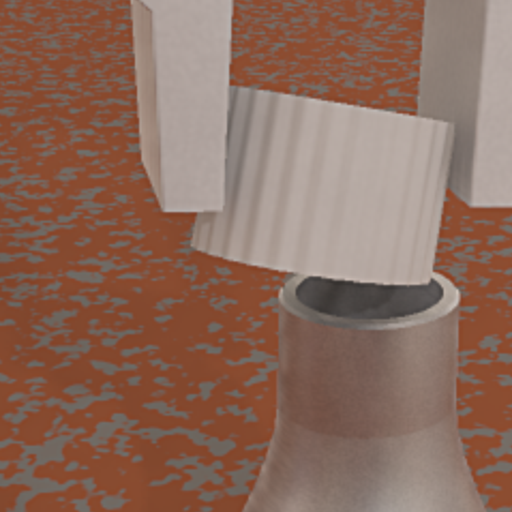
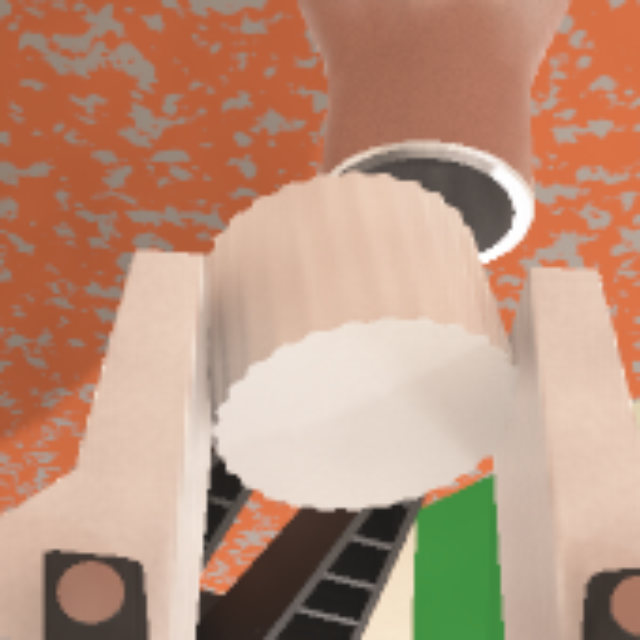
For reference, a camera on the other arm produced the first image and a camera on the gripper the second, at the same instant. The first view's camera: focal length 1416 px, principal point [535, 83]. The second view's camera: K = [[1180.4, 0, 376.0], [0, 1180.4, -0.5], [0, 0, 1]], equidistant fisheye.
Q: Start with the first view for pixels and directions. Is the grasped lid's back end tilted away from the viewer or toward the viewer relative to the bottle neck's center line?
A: away
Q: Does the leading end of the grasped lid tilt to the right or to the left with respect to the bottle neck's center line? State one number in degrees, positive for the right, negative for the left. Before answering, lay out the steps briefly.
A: Leading end at [312, 262]
10 mm back along its center line: [327, 175]
If it were straight, that would be at [313, 178]
The difference has a component of 13.7 px to the right
At about 8.95 px/mm, that's 13.7 / 8.95 = 1.5 mm
Its back end leans asin(1.5 / 10) = 9° that way, so its leading end points to the left
Answer: -9
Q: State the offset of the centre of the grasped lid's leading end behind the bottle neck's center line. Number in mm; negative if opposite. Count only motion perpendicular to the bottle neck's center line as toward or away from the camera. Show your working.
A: The first view: leading end at [312, 262], bottle neck at [369, 291]
The second view: leading end at [339, 278], bottle neck at [425, 214]
Let g be the gap along the axis, d the offset away from the first view's camera, and s the offset to the right in the first view
s ≈ -6.7 mm
In the first view it looks 3.2 mm out along the axis: 0.93 g + 0.36 d + 0.01 s = 3.2
In the second view it looks 6.6 mm out along the axis: 0.8 g - 0.57 d + 0.18 s = 6.6
Solving: g = 5.7 mm, d = -5.7 mm
Answer: -5.7
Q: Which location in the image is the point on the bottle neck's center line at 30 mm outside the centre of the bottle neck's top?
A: [375, 44]
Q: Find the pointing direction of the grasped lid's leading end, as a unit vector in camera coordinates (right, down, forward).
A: [-0.17, 0.98, -0.05]
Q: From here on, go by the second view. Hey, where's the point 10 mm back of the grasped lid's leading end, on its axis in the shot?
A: [355, 354]
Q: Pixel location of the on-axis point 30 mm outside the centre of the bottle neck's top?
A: [415, 497]
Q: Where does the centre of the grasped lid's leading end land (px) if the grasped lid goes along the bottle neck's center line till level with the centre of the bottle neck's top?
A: [343, 231]
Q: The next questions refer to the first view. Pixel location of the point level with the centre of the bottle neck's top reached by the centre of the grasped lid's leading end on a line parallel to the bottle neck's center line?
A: [311, 309]
